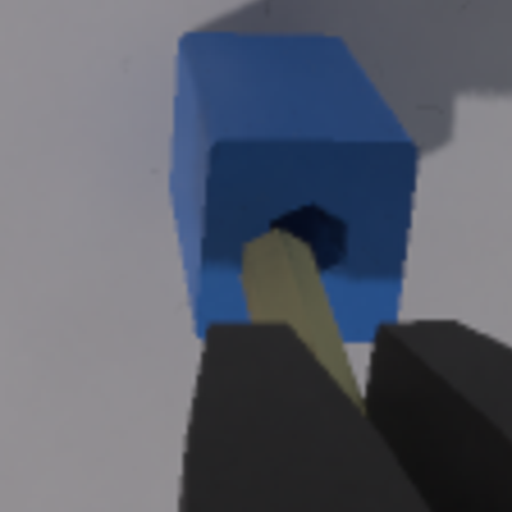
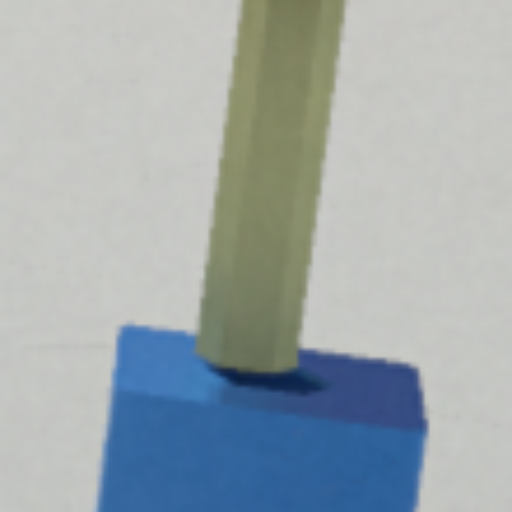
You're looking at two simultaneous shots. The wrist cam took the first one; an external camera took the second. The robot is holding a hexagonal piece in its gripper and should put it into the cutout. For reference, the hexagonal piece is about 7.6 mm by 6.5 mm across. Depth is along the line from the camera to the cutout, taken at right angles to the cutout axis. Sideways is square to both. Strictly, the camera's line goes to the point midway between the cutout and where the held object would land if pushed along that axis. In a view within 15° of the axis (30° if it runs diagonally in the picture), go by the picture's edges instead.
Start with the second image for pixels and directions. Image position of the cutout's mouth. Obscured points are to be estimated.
(269, 376)
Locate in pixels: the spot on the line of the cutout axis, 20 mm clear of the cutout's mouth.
(306, 106)
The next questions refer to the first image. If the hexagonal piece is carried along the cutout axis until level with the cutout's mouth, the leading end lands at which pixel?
(274, 261)
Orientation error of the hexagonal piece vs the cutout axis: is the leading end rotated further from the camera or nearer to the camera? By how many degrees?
0 degrees
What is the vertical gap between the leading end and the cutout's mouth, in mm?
0
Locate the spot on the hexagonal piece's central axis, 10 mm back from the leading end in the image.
(288, 308)
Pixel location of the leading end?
(274, 261)
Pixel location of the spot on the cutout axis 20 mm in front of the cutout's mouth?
(344, 342)
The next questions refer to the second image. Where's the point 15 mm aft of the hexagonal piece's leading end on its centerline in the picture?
(272, 158)
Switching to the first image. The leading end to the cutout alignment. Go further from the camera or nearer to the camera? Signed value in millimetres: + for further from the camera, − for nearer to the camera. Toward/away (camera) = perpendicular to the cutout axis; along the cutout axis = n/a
0
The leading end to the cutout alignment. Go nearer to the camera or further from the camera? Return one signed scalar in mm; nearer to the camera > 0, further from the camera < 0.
0
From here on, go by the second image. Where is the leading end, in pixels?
(245, 360)
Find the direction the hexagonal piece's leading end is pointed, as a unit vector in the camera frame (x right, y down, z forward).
[-0.13, 0.99, 0.07]
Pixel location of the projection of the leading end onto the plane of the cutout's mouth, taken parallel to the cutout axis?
(244, 363)
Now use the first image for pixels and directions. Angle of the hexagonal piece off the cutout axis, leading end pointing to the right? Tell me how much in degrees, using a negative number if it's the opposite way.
+1
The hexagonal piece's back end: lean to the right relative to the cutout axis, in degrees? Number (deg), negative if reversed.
-1
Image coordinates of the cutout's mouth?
(306, 245)
